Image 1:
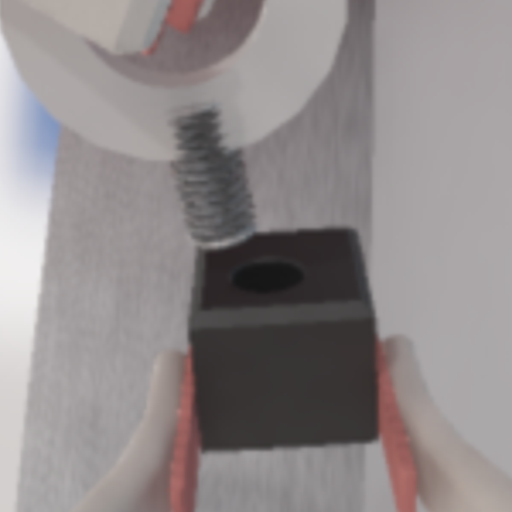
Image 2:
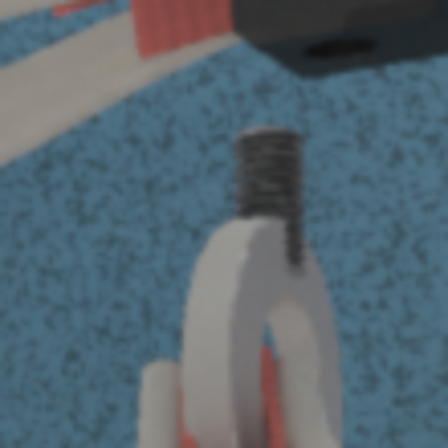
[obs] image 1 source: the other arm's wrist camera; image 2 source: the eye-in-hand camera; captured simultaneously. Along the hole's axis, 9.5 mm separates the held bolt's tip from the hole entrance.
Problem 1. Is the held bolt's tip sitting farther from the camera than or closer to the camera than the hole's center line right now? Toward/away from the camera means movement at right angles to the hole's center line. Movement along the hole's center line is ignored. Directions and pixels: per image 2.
Closer

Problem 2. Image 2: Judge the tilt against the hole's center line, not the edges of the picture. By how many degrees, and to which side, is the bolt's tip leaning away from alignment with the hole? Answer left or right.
4 degrees, right

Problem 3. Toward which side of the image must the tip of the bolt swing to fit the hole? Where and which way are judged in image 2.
Left

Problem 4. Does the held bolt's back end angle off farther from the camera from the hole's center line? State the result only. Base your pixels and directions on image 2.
No

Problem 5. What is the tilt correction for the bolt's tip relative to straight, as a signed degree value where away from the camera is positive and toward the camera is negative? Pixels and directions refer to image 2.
-6°

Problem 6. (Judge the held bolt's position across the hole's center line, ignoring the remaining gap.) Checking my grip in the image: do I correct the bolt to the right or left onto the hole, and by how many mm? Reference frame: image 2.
Right, 8.8 mm

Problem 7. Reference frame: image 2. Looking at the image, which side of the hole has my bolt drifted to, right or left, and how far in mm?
Left, 8.8 mm

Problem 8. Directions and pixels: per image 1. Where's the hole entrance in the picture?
[267, 274]

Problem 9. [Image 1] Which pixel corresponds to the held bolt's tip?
[223, 231]

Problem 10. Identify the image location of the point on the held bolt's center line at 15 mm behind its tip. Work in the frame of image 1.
[195, 104]

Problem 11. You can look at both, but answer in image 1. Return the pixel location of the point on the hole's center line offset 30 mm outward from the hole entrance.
[250, 29]

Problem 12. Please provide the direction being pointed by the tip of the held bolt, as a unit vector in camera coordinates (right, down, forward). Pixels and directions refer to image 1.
[0.18, 0.94, 0.30]

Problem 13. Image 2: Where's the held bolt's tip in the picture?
[269, 136]

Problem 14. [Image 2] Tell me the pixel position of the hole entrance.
[340, 50]

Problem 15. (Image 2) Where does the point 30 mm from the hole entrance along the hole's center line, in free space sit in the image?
[366, 315]

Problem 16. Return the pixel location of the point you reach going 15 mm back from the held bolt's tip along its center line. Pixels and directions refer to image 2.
[270, 270]

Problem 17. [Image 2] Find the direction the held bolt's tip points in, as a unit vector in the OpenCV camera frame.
[0.00, -0.93, 0.37]

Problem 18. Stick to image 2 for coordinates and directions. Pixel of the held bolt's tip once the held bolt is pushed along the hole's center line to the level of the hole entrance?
[261, 53]

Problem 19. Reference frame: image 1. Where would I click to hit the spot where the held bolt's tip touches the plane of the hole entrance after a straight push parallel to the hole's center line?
[229, 308]
